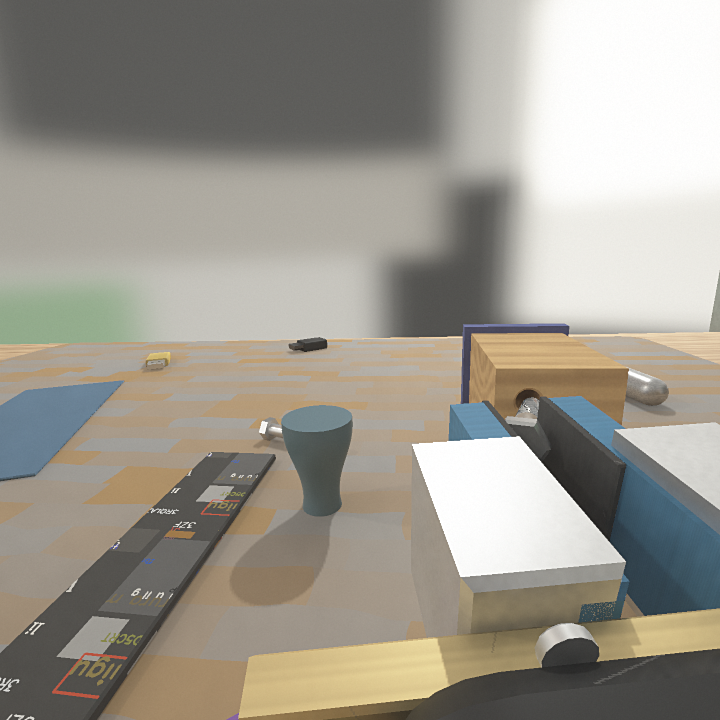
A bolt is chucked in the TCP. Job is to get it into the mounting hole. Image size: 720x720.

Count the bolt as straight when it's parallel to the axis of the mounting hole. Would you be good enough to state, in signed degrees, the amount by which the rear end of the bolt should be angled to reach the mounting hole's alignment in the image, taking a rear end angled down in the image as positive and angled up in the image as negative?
+9°
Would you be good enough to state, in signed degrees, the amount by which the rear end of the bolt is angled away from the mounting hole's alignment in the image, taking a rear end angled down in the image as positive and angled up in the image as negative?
-9°
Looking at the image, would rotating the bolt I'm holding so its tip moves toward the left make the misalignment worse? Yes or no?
No
